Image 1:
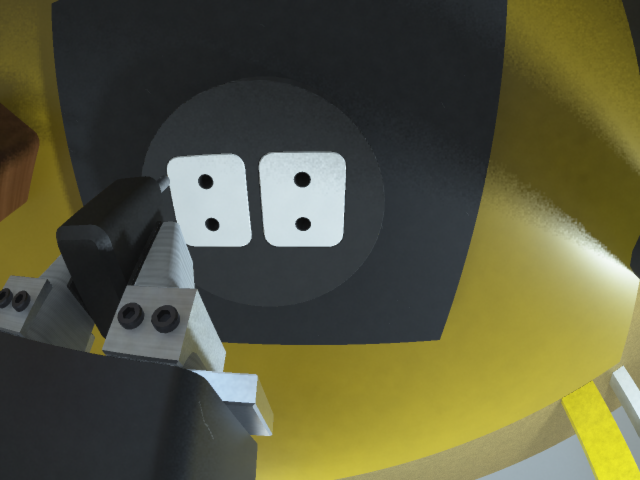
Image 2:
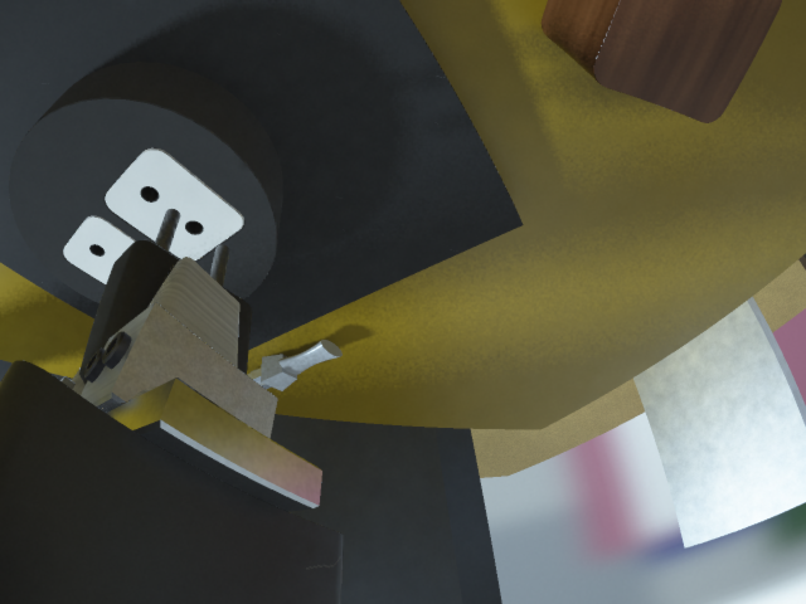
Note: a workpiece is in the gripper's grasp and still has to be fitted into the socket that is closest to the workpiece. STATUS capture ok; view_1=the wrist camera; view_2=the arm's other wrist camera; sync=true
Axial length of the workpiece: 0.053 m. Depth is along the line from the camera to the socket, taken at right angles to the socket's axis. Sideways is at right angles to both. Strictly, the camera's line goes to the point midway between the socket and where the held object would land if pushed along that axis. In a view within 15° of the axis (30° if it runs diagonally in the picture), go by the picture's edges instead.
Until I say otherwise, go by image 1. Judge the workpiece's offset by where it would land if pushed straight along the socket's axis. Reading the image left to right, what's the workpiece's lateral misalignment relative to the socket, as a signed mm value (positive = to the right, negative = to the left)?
-12.0 mm
